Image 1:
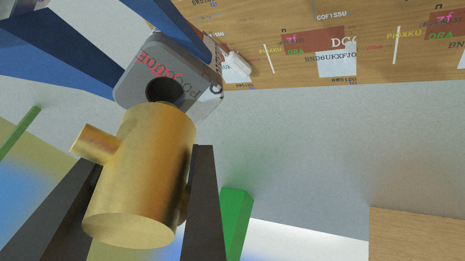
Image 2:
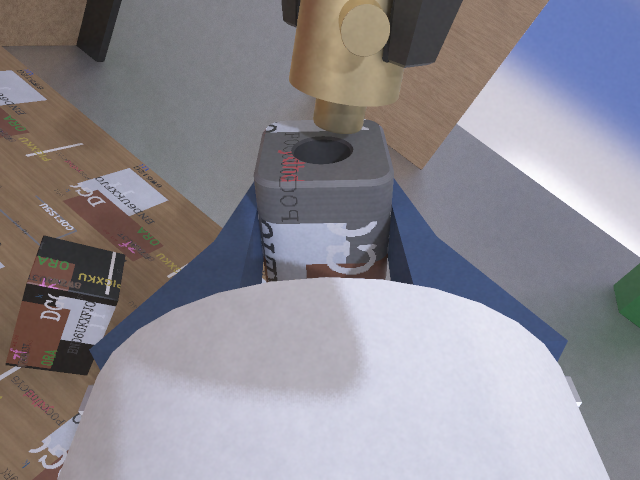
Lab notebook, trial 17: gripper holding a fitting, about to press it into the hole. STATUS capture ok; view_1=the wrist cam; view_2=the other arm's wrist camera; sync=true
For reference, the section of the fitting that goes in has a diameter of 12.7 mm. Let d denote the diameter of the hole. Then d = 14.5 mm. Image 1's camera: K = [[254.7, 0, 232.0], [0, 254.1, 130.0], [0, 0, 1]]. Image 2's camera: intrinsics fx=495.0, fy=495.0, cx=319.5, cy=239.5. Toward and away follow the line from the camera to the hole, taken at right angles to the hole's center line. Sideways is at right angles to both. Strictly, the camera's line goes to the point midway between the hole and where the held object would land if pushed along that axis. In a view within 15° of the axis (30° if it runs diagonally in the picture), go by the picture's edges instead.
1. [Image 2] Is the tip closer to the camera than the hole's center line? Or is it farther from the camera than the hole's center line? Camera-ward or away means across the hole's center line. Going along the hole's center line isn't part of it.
Farther

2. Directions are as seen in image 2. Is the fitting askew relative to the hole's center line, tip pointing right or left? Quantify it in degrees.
Left, 10°

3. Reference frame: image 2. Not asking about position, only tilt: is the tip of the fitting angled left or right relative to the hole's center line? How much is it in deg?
Left, 10°

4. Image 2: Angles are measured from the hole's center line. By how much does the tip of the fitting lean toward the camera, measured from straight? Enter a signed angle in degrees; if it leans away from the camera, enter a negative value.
3°

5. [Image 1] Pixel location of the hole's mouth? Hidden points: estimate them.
(165, 94)

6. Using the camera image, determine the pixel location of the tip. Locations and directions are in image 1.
(165, 112)

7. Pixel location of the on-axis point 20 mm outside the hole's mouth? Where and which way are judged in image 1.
(157, 123)

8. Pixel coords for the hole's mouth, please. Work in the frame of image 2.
(322, 149)

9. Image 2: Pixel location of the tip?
(337, 124)

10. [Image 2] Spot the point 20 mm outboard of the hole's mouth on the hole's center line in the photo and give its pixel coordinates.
(320, 70)

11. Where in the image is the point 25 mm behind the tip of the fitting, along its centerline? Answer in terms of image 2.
(355, 19)

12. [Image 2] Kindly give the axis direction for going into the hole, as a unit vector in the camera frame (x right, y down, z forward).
[0.02, 0.80, 0.60]

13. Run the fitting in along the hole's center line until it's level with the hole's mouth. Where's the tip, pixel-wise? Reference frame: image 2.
(337, 143)

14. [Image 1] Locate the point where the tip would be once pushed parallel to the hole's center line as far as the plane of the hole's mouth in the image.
(166, 105)

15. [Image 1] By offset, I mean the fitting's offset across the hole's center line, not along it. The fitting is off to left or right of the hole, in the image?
Right
